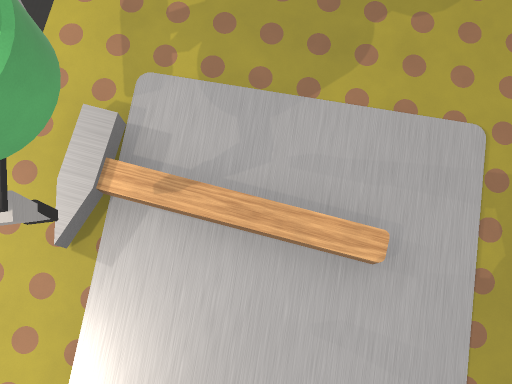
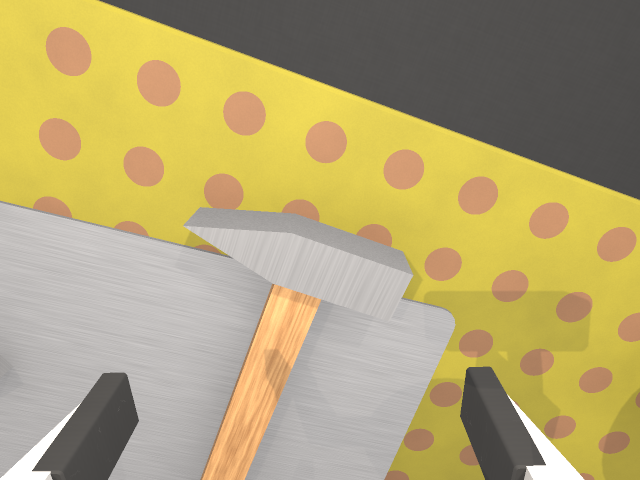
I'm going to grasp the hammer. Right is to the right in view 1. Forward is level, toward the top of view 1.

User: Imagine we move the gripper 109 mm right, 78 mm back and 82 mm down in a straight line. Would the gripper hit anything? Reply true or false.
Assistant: false
